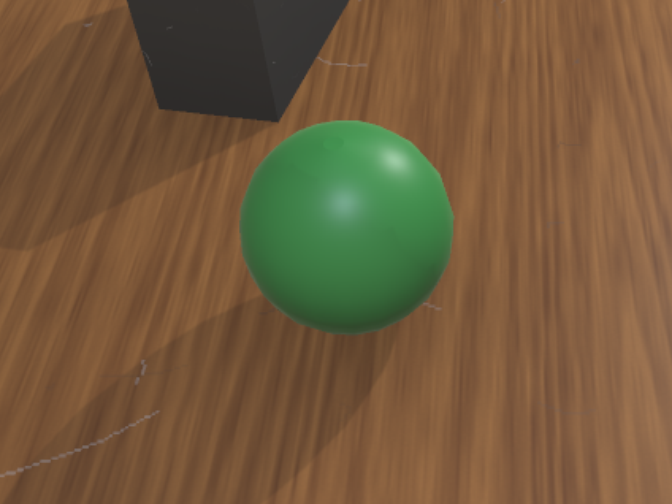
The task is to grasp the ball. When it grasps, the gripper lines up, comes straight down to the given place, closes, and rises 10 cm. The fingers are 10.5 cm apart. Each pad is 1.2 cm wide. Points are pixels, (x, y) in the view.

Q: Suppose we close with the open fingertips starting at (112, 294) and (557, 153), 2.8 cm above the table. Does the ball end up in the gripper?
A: Yes
